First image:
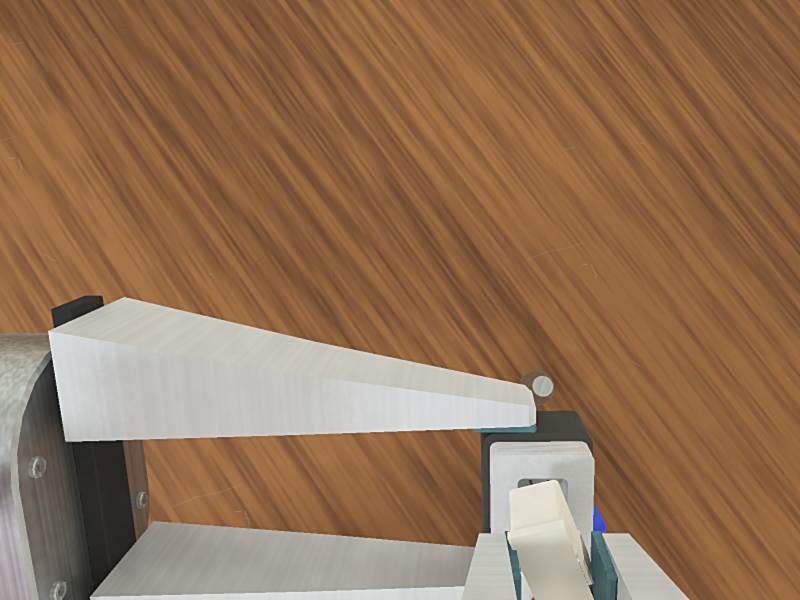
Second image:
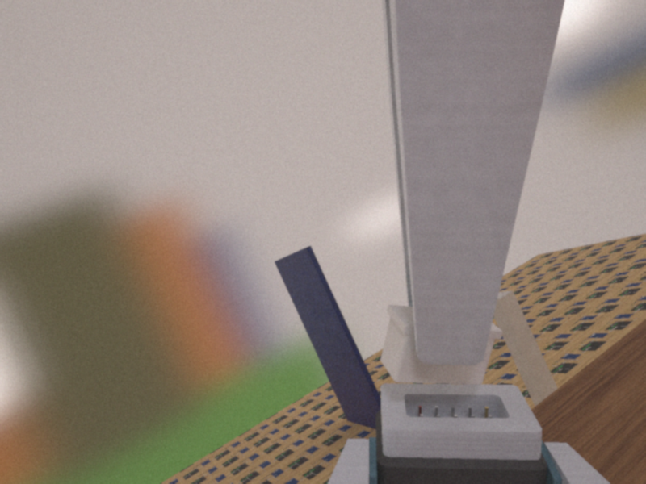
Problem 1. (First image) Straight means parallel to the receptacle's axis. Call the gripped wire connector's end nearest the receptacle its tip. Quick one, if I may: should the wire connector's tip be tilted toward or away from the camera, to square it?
Away

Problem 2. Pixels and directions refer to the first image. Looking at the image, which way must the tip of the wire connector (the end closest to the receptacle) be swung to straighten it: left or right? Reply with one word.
left

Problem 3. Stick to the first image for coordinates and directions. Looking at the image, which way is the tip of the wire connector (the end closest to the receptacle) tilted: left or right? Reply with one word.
right

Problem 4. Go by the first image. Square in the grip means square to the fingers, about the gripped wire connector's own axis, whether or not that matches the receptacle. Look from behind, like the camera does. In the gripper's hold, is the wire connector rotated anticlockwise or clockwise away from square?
It's rotated anticlockwise by 20 degrees.

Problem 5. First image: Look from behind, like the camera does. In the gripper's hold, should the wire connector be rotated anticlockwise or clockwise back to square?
It should be rotated clockwise by 20 degrees.

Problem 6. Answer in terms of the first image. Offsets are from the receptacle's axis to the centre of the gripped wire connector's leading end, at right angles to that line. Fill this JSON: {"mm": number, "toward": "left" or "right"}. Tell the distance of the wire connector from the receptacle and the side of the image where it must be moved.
{"mm": 2, "toward": "left"}

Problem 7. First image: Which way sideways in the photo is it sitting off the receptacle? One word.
right

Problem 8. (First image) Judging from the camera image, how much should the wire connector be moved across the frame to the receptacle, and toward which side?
2 mm toward the left

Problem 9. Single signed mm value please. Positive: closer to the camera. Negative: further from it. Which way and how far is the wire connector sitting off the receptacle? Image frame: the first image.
6

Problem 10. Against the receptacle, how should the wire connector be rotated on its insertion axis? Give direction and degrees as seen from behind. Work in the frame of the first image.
Clockwise 19°
